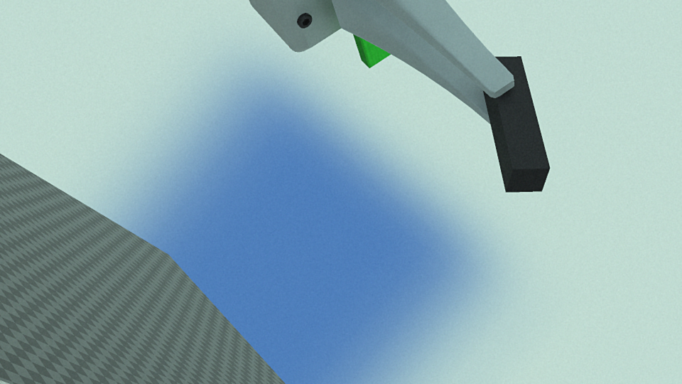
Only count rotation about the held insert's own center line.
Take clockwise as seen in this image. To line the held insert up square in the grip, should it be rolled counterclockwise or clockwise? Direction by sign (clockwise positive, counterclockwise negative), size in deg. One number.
-17

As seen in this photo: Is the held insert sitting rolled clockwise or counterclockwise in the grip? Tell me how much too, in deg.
17 deg clockwise
